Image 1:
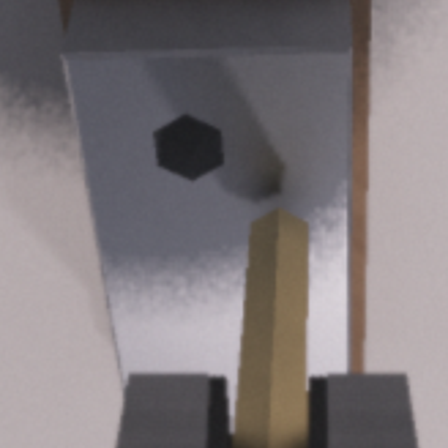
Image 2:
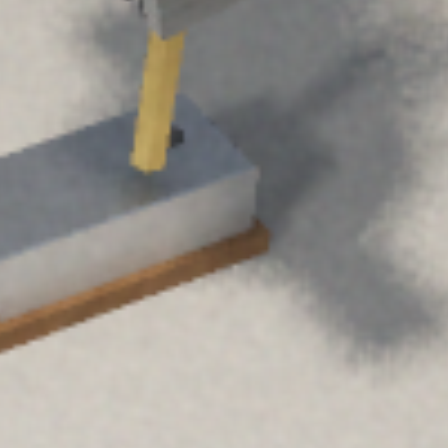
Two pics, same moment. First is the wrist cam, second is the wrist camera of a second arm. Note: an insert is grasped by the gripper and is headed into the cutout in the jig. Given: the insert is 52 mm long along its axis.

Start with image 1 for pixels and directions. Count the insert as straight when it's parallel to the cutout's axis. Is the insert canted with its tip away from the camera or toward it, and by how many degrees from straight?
Tip away from the camera, 8.0°
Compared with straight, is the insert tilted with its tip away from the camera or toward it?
It's tilted with its tip away from the camera.
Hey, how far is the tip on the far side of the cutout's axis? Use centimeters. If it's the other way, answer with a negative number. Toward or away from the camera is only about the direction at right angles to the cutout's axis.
0.82
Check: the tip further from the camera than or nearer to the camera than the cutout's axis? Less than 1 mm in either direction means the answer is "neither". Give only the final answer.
Further
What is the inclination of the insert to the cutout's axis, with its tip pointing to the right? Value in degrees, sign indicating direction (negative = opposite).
1.4
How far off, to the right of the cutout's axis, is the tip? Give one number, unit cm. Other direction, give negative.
1.02
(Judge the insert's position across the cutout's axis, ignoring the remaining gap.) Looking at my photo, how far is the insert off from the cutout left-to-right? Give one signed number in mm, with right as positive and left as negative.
+10.2 mm
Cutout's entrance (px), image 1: (189, 148)
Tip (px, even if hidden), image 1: (279, 235)
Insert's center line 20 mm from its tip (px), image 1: (275, 335)
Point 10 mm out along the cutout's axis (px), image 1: (183, 204)
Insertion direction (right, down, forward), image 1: [0.00, -0.74, 0.68]
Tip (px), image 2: (147, 163)
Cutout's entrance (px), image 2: (165, 137)
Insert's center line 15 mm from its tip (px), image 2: (157, 95)
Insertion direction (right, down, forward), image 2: [0.07, 0.64, 0.77]
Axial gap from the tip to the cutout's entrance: 0.31 cm
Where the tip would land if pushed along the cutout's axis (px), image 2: (147, 176)
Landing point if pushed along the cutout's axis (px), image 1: (279, 218)
